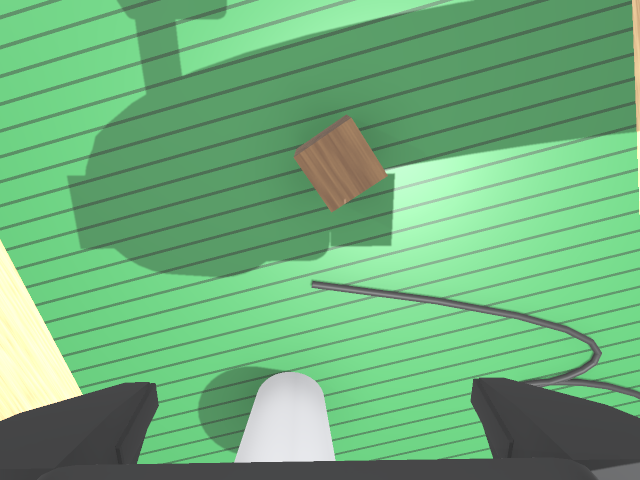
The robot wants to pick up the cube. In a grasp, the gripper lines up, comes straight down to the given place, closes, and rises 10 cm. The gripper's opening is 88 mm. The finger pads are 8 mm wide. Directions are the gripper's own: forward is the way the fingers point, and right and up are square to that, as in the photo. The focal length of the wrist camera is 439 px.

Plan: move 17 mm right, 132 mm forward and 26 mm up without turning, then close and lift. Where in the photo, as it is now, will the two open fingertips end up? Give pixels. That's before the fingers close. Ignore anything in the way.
(264, 197) and (425, 195)

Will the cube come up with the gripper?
No
